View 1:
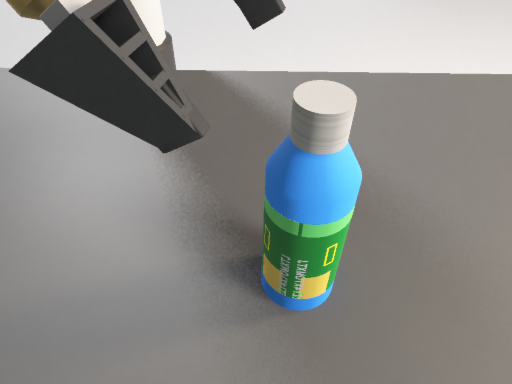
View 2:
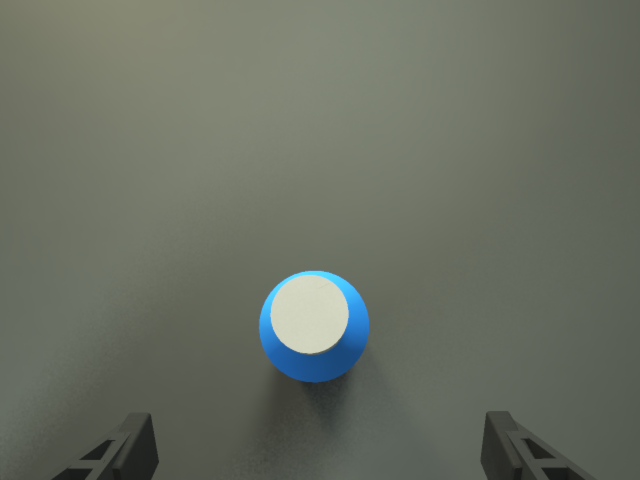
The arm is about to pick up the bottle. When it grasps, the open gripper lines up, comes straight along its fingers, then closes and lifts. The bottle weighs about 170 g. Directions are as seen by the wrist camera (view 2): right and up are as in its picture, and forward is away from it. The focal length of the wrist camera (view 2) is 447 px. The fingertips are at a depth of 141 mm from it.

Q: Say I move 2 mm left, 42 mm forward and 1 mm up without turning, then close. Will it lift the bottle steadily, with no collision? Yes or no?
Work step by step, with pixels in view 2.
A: Open fingertips: (187, 391) and (439, 389)
Their height above the table: 115 mm
Way in: clear.
Between the pads: nothing. They close 5 mm short of it.
Answer: No

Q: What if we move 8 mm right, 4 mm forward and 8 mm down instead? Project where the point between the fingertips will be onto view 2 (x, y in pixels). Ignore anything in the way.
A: (343, 456)

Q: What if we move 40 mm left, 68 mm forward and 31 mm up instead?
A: (232, 307)

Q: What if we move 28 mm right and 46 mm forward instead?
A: (386, 388)

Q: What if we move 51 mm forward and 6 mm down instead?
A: (318, 397)
